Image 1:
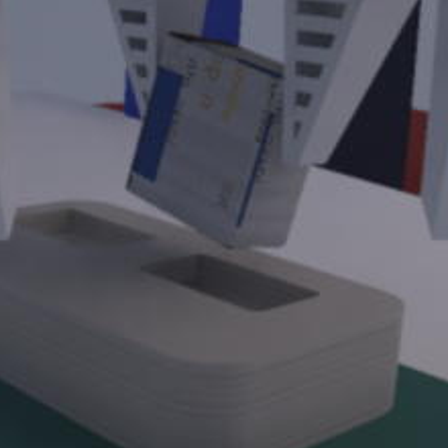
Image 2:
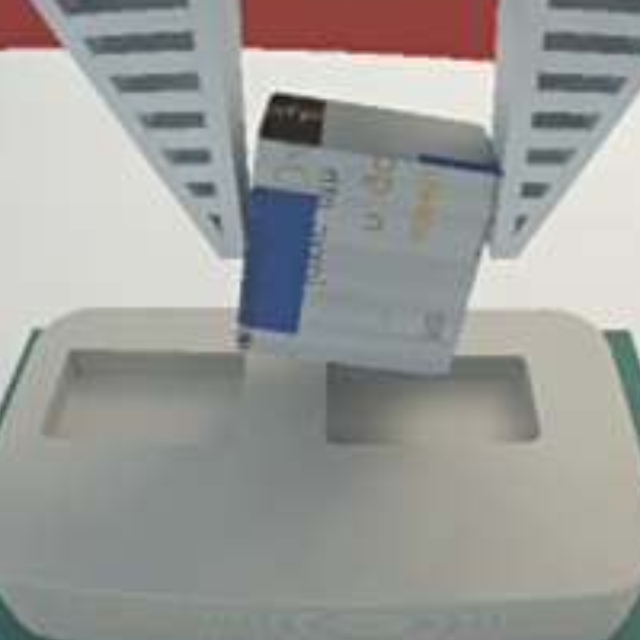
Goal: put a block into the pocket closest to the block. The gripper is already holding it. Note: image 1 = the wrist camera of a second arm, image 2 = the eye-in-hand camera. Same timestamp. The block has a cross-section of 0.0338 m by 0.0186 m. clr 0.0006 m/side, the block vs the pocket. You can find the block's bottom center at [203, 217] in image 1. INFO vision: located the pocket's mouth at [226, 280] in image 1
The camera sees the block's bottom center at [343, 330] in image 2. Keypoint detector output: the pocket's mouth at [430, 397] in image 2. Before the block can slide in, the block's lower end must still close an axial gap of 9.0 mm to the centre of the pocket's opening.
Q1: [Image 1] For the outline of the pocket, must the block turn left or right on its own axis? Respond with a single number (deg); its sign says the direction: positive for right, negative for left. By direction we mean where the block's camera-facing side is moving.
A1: 0
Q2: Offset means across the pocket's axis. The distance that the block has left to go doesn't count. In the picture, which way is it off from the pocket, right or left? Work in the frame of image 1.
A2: left
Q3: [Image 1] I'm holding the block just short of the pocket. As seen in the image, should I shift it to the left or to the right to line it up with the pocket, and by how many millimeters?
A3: To the right, 5.6 mm
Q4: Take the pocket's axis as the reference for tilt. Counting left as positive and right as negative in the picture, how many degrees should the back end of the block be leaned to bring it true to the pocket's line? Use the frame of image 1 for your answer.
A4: 12°
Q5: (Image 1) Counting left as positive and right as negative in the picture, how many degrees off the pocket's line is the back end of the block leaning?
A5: -12°
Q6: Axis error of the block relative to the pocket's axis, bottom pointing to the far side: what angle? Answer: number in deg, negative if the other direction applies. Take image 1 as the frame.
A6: 1
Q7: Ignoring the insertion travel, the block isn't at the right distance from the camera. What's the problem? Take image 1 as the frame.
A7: It's too far from the camera.
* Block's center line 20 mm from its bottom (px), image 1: [228, 128]
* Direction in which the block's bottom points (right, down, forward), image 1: [-0.27, 0.92, 0.28]
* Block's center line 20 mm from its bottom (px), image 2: [363, 224]
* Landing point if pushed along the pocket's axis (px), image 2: [344, 368]
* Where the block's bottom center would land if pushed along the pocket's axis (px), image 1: [200, 258]
